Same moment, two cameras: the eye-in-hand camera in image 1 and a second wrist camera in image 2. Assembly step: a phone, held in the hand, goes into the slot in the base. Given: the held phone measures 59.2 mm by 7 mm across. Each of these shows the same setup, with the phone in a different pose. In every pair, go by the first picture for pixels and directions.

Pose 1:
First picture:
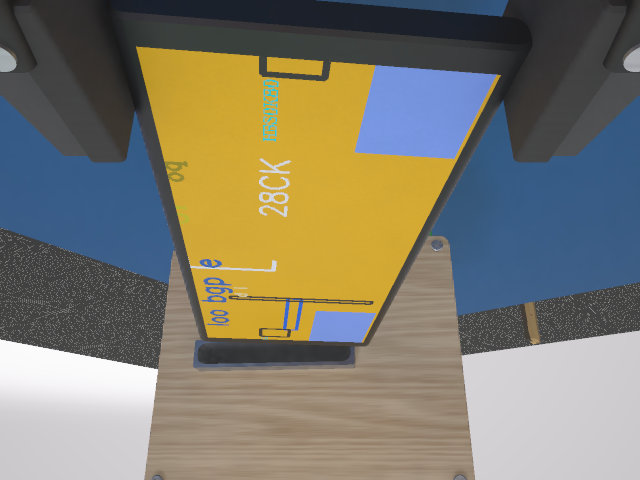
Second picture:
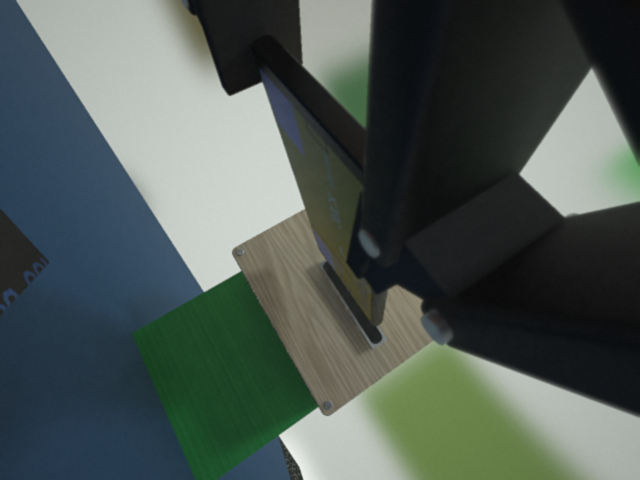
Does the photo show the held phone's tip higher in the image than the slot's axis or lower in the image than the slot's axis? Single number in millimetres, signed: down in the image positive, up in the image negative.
-0.3

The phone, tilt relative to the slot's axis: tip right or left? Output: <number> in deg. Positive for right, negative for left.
-11

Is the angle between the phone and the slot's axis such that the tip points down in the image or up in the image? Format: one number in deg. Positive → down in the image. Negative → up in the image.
5

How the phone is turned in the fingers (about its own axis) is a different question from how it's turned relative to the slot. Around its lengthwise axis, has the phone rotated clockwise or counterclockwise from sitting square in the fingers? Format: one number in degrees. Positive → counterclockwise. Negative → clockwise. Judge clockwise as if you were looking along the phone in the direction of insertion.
0

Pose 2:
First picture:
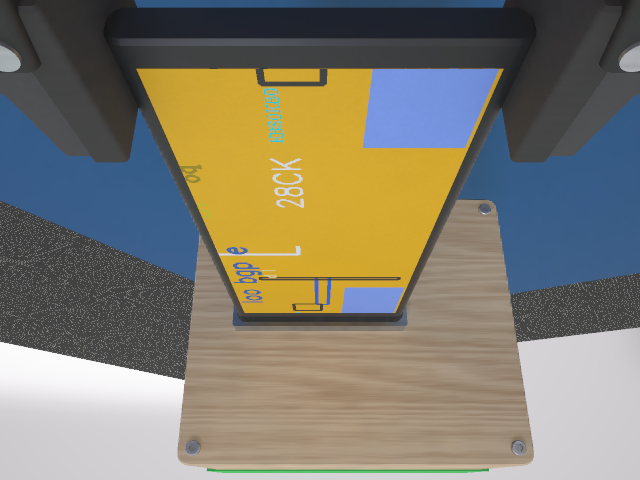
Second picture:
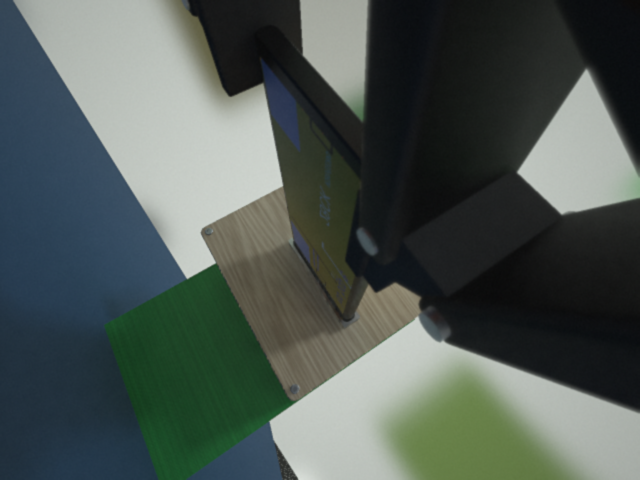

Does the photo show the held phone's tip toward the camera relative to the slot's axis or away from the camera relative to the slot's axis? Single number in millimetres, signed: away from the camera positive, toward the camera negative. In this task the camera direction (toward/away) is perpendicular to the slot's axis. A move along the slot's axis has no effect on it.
0.0

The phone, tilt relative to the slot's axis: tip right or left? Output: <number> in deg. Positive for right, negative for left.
0

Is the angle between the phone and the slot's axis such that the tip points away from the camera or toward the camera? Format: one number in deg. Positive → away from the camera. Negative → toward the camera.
0

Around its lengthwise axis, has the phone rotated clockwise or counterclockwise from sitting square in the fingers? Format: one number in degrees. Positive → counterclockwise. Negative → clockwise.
0

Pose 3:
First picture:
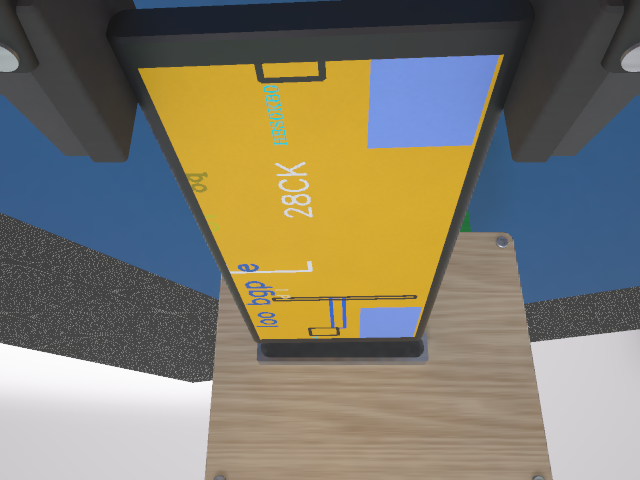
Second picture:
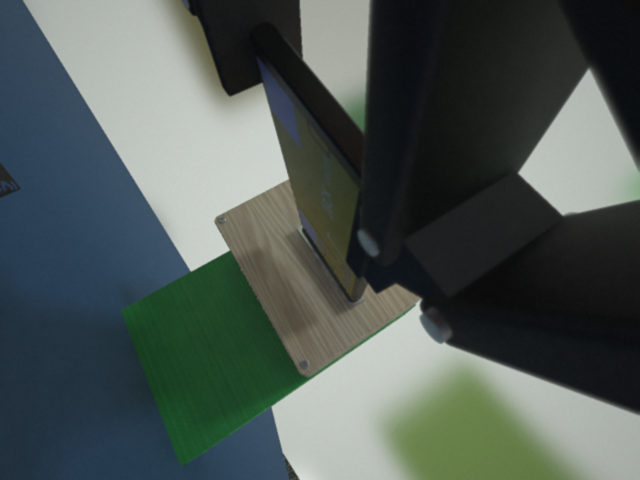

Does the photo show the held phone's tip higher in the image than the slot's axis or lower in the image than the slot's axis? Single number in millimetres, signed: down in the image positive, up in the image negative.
-1.4

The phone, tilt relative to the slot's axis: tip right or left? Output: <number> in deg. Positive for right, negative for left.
3

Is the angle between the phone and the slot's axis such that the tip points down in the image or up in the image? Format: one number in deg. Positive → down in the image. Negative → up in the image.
5

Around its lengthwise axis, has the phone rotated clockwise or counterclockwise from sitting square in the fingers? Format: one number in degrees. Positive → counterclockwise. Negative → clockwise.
0

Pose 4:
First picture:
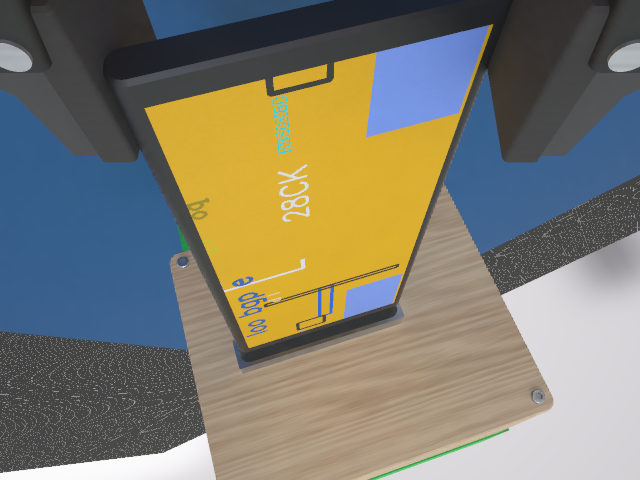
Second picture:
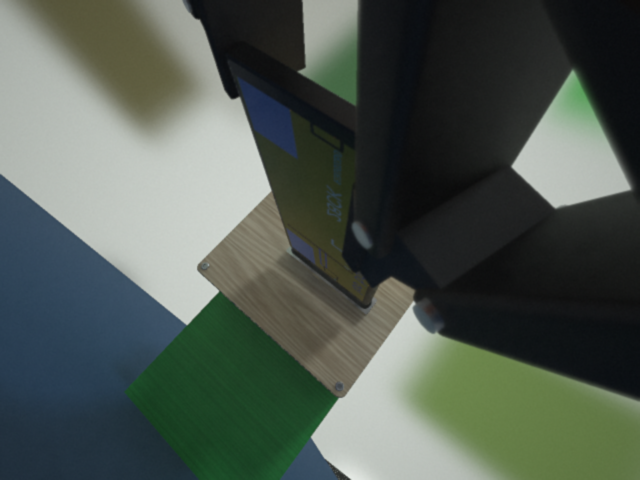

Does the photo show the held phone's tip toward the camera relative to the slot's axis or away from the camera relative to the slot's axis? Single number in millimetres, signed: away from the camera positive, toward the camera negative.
0.3

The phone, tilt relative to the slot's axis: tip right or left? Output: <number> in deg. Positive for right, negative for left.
0

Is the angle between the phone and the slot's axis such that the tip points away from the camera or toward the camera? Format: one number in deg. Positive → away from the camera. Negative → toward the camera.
0

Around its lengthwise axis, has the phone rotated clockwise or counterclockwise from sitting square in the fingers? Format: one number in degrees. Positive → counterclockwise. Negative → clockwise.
18
